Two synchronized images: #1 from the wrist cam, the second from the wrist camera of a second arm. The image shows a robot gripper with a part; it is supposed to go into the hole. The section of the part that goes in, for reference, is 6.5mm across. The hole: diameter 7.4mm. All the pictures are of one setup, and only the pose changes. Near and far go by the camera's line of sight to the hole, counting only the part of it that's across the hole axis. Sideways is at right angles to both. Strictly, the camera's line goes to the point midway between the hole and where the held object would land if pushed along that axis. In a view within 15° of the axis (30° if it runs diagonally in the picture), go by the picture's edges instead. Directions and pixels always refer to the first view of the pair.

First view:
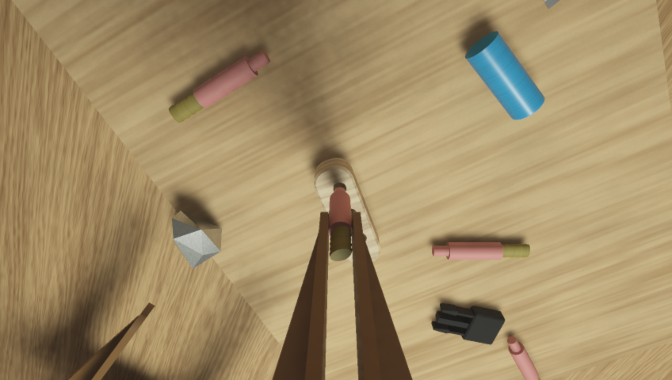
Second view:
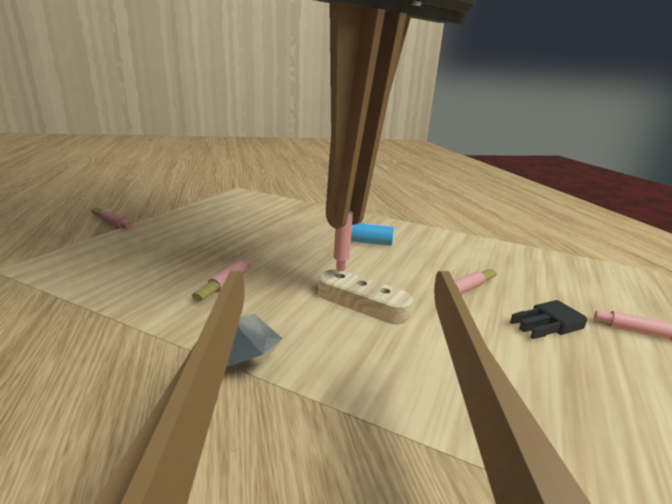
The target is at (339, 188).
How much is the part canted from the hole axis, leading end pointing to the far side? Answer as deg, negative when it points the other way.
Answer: 0

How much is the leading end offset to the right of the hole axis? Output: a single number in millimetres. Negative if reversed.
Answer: 0

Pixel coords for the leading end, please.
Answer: (339, 192)

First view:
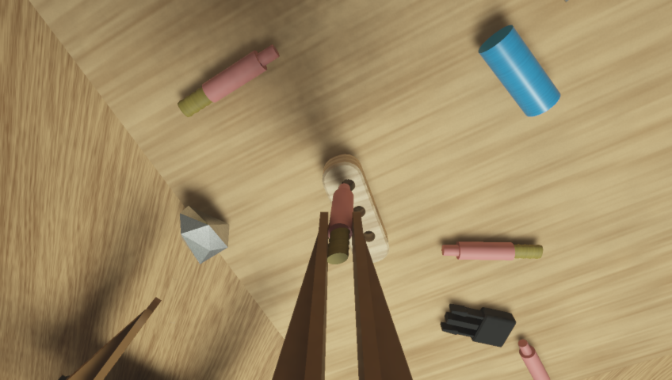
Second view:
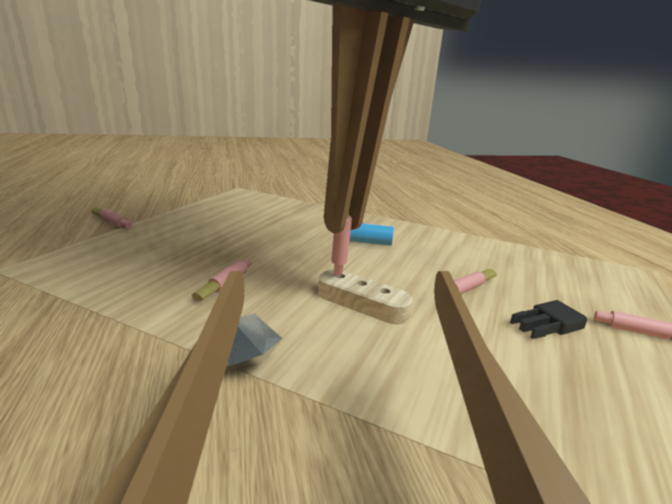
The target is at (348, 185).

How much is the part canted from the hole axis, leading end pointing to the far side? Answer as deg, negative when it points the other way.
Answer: -4

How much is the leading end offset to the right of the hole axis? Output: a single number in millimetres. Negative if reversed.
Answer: -2

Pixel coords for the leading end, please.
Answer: (344, 188)

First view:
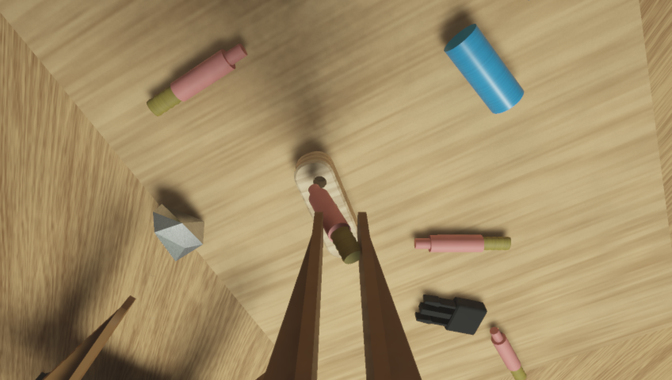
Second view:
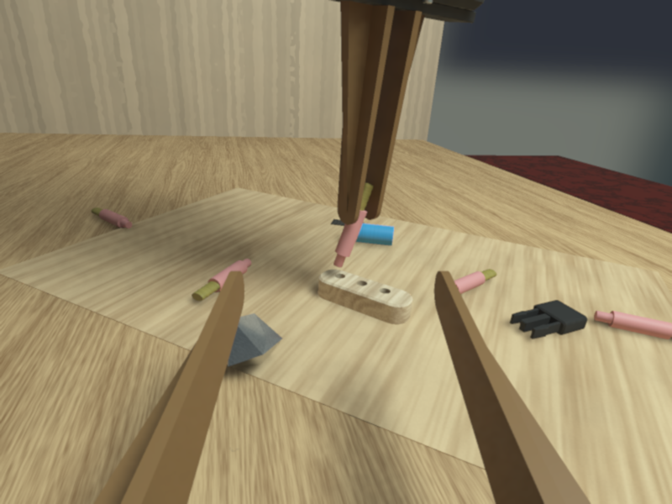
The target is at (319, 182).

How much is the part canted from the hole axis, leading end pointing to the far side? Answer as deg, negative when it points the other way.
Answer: -1

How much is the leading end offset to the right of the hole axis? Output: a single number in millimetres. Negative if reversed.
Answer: -3

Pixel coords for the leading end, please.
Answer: (313, 189)

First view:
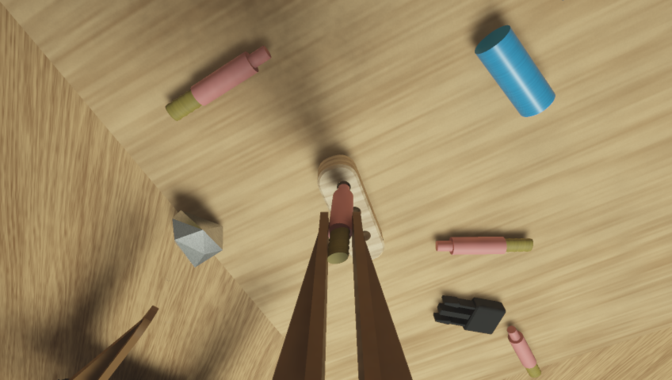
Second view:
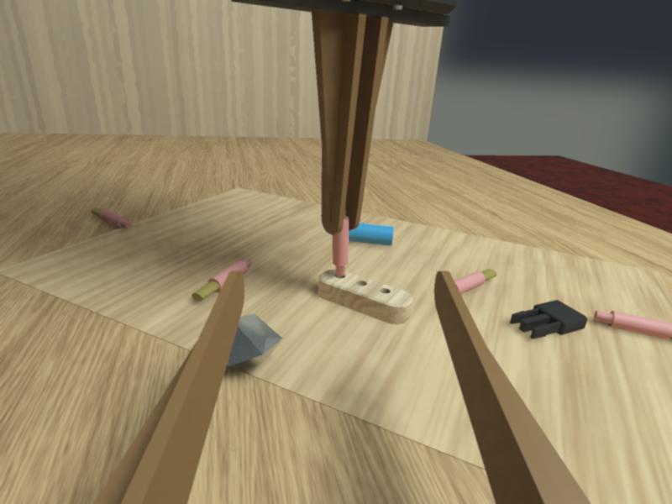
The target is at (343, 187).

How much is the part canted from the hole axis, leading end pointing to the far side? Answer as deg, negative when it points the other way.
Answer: 0

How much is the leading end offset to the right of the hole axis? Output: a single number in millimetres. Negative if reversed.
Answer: 0

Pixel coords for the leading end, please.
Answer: (343, 189)

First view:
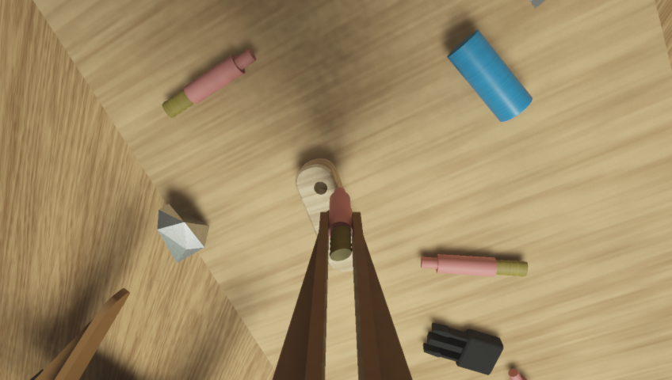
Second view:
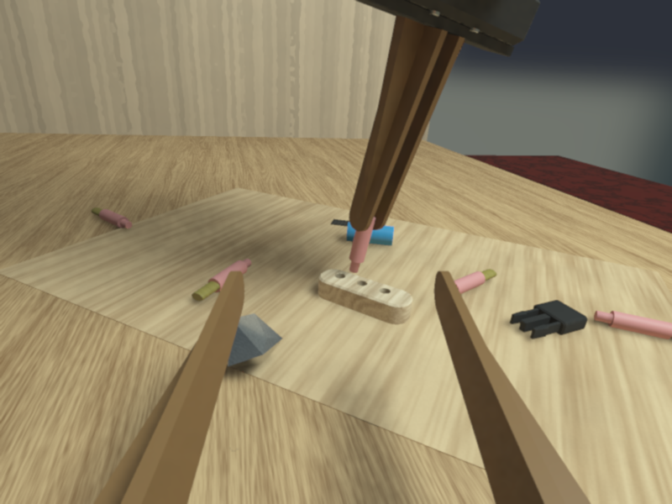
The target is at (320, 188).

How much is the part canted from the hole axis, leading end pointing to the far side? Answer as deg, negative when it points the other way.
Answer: -3

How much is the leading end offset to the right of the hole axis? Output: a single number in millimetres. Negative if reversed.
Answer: +10

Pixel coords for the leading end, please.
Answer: (339, 192)
